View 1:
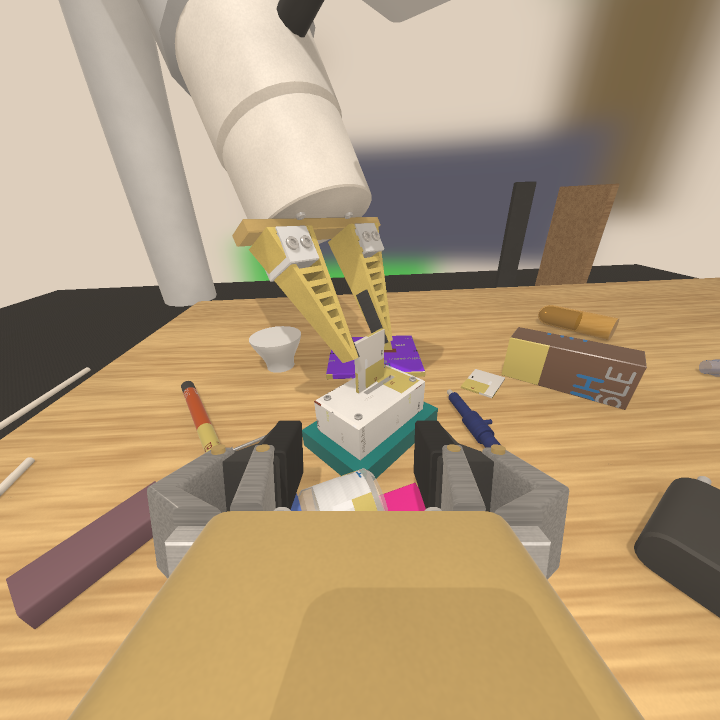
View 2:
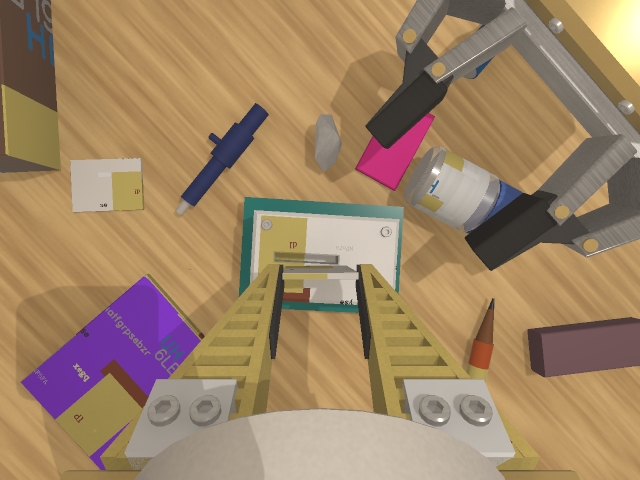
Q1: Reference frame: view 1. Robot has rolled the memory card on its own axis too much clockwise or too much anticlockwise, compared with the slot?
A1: anticlockwise
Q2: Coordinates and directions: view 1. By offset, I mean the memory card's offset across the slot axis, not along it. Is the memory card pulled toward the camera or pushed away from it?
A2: pulled
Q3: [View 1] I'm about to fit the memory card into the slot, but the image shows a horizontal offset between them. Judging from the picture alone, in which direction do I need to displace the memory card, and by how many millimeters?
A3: Right, 5.4 mm.
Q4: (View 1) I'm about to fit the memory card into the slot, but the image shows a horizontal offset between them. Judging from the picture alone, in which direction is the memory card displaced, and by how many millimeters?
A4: Left, 5.4 mm.
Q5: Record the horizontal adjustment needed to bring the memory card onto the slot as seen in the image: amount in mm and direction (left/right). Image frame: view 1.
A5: 5.4 mm right
